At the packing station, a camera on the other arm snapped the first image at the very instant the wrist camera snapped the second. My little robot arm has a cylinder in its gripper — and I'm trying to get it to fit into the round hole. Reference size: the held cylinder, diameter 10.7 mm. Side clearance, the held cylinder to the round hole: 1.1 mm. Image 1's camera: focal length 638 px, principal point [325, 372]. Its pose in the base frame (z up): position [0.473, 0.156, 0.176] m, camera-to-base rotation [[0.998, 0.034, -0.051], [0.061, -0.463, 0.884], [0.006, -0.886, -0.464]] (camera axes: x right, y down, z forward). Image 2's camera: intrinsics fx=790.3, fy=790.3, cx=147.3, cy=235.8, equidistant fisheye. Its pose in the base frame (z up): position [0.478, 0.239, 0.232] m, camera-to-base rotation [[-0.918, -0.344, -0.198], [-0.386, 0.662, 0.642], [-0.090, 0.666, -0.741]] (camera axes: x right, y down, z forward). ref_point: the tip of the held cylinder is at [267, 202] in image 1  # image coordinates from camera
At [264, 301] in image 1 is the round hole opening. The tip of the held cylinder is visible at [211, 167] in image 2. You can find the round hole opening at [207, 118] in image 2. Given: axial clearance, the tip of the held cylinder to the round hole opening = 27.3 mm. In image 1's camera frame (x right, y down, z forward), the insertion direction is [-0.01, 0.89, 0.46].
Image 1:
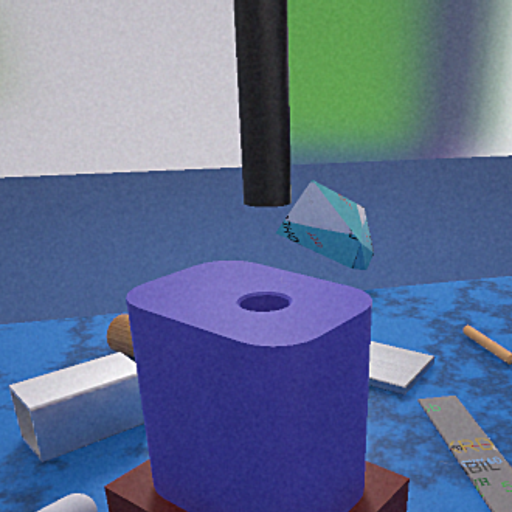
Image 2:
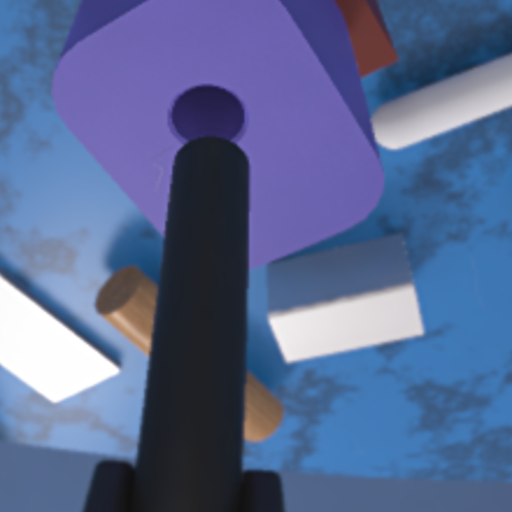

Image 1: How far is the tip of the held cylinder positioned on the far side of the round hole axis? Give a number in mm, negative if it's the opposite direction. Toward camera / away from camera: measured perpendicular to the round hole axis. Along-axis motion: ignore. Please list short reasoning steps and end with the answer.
Image 1: tip at [267, 202], round hole at [264, 301]
Image 2: tip at [211, 167], round hole at [207, 118]
Let g be the gap along the axis, d the offset away from image 1's camera, and s the offset to the right in image 1
s ≈ 1.6 mm
In image 1 it looks 21.9 mm out along the axis: 0.93 g + 0.36 d = 21.9
In image 2 it looks 6.7 mm out along the axis: 0.55 g + 0.81 d - 0.2 s = 6.7
Solving: g = 27.4 mm, d = -9.9 mm
Final answer: -9.9
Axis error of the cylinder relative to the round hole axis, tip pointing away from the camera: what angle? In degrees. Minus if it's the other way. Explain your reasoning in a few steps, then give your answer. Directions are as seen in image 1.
If it were straight, the cylinder would be seen about 77° from end-on
It's seen about 80° from end-on
Its back end leans 80 - 77 = 3° away from the camera, so its tip points toward the camera
Final answer: -3
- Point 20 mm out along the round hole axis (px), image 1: [261, 224]
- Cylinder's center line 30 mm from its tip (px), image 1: [262, 53]
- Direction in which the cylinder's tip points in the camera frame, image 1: [0.00, 0.91, 0.42]
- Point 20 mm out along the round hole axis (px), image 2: [204, 190]
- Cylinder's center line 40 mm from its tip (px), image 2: [193, 412]
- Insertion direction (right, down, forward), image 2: [0.09, -0.67, 0.74]
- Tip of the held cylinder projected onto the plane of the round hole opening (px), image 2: [215, 69]
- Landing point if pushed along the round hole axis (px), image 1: [271, 315]
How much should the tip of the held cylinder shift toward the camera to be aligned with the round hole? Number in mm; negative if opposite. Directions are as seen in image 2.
-10.0
